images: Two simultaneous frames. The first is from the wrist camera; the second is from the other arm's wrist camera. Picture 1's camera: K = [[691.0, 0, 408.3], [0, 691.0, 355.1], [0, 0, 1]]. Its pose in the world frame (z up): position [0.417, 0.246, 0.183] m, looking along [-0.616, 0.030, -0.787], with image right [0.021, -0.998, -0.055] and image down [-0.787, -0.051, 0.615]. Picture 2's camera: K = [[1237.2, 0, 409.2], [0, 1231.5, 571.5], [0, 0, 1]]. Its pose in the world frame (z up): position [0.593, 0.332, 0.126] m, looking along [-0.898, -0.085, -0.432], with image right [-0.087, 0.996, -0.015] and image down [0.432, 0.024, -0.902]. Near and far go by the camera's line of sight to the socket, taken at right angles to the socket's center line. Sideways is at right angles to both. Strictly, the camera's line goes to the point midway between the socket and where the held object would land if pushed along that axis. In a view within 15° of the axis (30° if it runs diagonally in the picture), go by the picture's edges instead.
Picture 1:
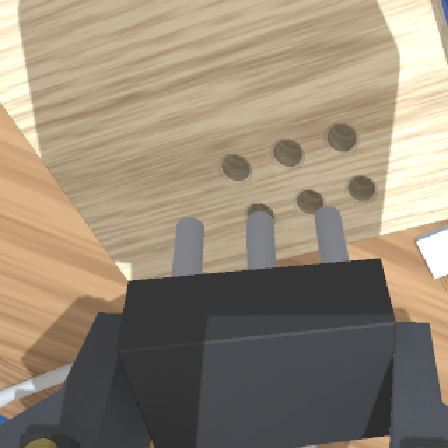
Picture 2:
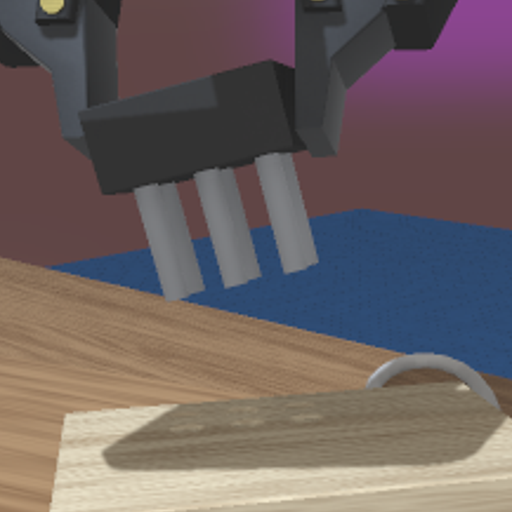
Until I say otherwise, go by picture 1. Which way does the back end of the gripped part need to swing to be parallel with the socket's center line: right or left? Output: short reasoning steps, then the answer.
Leading end at (264,250)
30 mm back along its center line: (269,366)
If it were straight, that would be at (228,363)
The difference has a component of 40.2 px right
At about 6.71 px/mm, that's 40.2 / 6.71 = 6.0 mm
Its back end leans asin(6.0 / 30) = 12° that way, so its leading end points left
Answer: left
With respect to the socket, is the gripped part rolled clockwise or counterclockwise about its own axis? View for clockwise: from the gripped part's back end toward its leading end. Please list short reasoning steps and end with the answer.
Across its leading end, its midline runs from (187,256) to (338,243)
Matched to the socket, that would run from (196,274) to (333,225)
So it's rolled about 18° clockwise
Answer: clockwise
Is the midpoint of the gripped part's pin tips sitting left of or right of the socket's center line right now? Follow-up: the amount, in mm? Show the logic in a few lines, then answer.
Leading end at (264,250), socket at (298,180)
Gap along the axis ≈ 27.3 mm
Pushed straight in, it lands at (287,176)
Its miss has a component of 11.7 px left
Scale that way ≈ 4.83 px/mm
Offset = 11.7 / 4.83 = 2.4 mm
Answer: 2.4 mm left
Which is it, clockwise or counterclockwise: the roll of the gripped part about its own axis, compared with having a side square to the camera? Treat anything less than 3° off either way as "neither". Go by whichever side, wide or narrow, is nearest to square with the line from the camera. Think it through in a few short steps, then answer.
Across its leading end, its midline runs from (187,256) to (338,243)
Square to the camera, that would run from (186,251) to (338,249)
So it's rolled about 5° counterclockwise
Answer: counterclockwise
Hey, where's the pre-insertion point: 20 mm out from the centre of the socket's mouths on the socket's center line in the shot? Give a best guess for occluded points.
(283,232)
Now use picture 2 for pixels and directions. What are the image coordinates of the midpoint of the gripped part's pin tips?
(243,282)
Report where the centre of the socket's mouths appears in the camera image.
(244,417)
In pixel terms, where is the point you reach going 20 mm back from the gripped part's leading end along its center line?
(215,178)
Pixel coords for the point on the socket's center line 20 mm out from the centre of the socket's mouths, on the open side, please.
(236,319)
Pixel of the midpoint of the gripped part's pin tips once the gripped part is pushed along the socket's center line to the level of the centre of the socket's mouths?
(254,417)
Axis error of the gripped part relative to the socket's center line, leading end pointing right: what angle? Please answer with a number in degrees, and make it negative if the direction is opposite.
11
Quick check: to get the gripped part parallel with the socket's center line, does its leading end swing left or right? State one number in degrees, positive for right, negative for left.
-11
